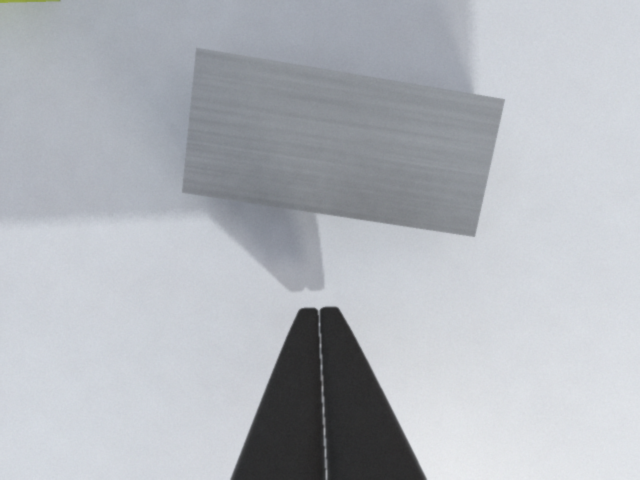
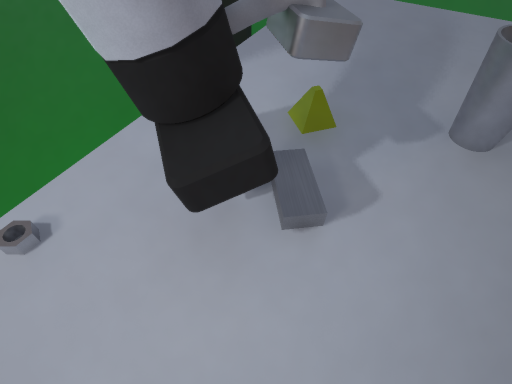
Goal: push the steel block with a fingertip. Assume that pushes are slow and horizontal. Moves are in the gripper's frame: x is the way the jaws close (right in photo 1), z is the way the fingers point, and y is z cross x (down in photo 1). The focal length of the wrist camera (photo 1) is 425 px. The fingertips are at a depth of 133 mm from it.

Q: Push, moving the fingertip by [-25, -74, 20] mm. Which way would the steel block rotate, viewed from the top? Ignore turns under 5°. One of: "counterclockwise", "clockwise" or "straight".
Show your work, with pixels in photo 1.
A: The push goes from [319, 321] to [220, 66].
In photo 1, it goes mostly up.
The center of mass is at [339, 147].
The push's line passes left of the center of mass.
Pushing up, left of the center of mass, turns it clockwise.
Answer: clockwise

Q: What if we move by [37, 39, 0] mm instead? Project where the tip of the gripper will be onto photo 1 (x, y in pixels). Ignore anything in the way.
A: [428, 407]

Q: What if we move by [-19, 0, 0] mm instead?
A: [257, 324]

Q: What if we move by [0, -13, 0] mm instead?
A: [317, 285]

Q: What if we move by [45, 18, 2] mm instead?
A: [456, 354]
